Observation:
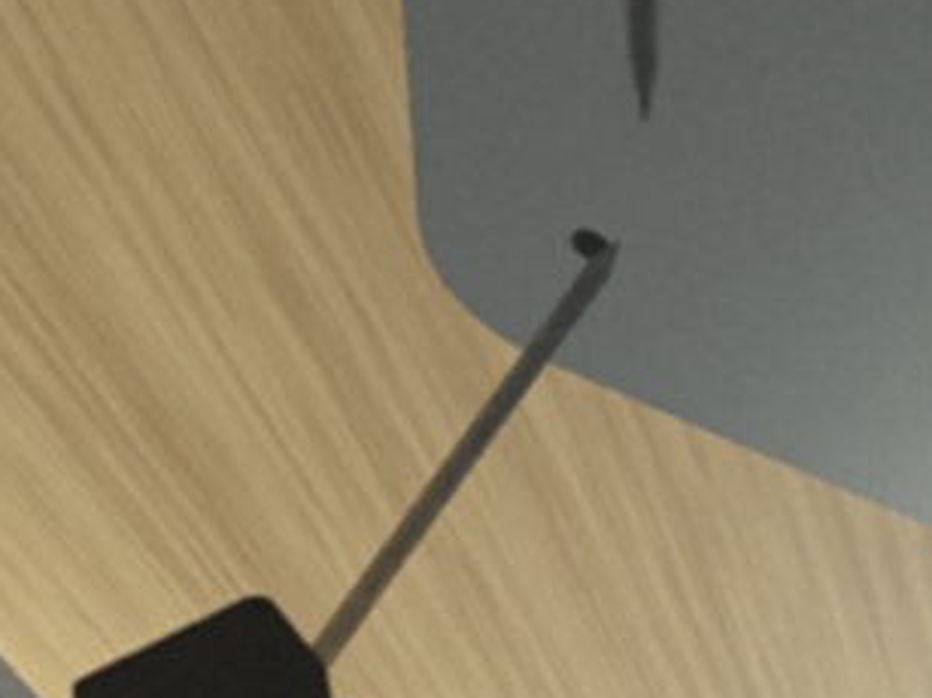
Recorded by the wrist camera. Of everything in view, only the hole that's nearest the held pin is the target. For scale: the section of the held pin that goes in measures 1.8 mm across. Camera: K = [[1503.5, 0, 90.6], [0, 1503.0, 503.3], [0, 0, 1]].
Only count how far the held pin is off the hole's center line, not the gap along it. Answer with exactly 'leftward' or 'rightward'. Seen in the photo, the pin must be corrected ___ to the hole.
leftward

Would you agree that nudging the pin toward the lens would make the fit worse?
Yes
